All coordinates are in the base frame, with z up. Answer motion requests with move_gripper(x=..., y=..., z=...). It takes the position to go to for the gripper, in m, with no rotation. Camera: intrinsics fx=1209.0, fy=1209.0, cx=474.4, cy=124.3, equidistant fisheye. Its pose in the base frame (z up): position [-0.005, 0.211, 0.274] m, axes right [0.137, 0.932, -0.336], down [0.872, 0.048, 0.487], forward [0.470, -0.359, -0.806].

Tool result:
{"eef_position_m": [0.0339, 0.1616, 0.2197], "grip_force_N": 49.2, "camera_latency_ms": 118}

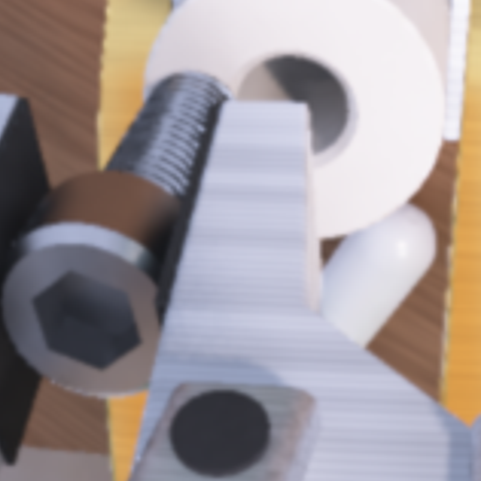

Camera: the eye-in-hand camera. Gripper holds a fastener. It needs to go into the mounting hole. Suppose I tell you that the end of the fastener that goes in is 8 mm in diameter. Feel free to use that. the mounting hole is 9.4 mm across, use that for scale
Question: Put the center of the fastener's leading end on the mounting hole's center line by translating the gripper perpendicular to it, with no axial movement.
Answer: move_gripper(x=0.0350, y=0.1691, z=0.2170)

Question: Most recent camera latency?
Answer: 118 ms
